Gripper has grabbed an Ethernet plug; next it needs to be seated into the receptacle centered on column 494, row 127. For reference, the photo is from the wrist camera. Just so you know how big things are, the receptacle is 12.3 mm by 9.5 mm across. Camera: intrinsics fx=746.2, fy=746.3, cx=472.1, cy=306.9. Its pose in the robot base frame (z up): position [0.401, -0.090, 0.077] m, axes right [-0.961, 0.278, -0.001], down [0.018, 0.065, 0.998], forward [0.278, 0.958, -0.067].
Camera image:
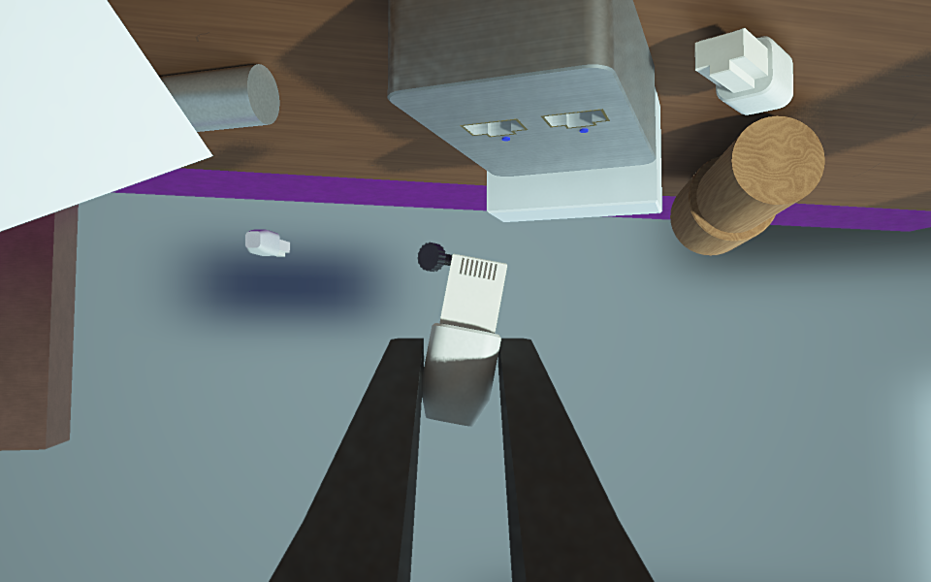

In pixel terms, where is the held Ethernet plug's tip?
(479, 260)
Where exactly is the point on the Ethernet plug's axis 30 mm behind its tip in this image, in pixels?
(453, 400)
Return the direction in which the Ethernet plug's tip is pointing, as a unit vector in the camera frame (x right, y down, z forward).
[0.18, -0.98, 0.09]
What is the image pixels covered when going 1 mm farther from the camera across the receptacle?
1.4
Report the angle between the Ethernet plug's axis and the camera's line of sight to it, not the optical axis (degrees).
81°
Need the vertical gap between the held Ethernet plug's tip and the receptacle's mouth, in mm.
31.1 mm
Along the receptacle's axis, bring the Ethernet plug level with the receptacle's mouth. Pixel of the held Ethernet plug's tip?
(479, 117)
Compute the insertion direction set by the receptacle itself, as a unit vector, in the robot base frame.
[0.00, 0.00, -1.00]
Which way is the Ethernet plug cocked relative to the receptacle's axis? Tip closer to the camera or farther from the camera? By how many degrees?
Farther, 1°
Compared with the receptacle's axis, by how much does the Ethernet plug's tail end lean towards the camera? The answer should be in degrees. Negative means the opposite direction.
1
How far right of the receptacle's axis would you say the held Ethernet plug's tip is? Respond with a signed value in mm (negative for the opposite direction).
-3.2
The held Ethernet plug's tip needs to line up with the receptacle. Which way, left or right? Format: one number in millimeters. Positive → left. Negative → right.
-3.2
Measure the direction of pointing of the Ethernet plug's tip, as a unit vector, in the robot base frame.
[-0.17, 0.07, -0.98]
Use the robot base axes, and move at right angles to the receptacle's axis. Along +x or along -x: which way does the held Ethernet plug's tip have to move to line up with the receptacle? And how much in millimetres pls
-x, 1.2 mm
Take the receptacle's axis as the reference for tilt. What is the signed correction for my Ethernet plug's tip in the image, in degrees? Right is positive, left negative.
-11°
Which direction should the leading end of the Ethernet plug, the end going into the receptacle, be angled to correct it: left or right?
left
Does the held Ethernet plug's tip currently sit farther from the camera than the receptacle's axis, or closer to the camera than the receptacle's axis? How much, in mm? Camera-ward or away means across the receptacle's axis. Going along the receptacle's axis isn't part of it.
Closer, 7.0 mm
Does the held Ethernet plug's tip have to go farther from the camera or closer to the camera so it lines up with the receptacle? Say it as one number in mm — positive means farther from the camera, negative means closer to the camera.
7.0
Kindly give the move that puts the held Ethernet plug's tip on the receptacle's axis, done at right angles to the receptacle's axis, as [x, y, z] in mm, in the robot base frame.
[-1.2, 7.6, 0.0]
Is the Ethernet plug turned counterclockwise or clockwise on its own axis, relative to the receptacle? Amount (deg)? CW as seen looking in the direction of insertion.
Clockwise, 21°
